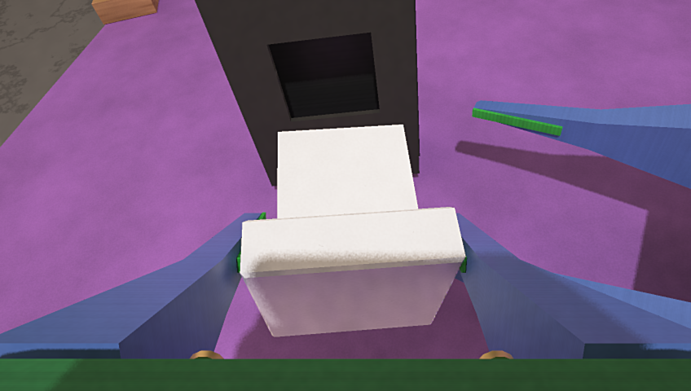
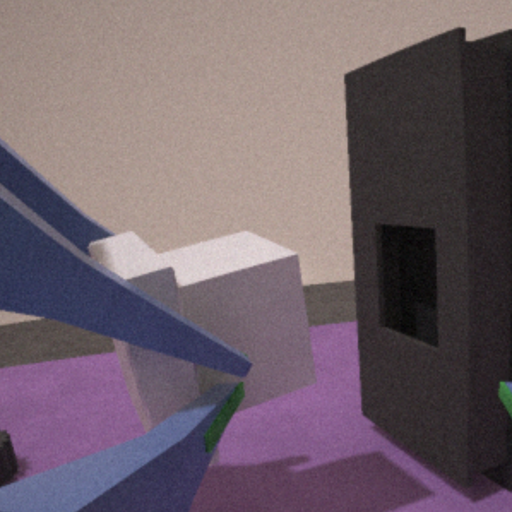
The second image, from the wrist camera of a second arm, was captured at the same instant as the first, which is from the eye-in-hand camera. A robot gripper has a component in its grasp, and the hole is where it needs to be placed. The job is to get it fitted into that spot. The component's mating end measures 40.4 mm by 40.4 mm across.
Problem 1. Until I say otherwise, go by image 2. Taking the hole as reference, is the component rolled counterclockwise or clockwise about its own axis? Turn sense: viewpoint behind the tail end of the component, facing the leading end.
clockwise

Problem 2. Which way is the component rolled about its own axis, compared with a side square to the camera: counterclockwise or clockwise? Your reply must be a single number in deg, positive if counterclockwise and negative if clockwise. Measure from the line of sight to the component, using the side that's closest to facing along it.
-22

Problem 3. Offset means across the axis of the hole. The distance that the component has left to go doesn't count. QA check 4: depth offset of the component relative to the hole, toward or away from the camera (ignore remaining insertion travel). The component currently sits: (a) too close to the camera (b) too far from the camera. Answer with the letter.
a

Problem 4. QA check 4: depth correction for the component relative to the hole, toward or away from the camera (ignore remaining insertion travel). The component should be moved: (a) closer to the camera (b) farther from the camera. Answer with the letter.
b

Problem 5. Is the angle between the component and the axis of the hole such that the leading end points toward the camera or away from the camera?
away

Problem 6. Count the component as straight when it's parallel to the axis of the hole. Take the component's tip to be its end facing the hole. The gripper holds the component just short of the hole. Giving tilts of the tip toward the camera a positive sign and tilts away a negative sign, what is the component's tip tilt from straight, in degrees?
-2°

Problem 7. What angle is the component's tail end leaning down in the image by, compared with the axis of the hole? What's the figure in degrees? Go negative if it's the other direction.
8

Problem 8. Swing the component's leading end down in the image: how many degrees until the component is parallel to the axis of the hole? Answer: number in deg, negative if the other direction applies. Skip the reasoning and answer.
8
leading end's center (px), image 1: (341, 164)
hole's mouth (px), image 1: (327, 81)
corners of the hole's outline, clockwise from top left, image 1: (266, 44), (370, 32), (380, 112), (290, 121)
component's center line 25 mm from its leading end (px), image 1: (346, 226)
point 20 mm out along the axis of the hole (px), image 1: (325, 112)
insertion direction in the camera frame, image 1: [0.00, -0.78, 0.63]
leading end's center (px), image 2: (279, 302)
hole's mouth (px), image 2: (404, 283)
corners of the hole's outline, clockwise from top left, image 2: (375, 223), (435, 228), (438, 352), (379, 327)
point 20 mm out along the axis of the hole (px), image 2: (355, 290)
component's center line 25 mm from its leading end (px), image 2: (205, 325)
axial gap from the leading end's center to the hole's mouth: 49.9 mm
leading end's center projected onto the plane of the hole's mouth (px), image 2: (414, 283)
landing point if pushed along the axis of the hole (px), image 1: (342, 77)
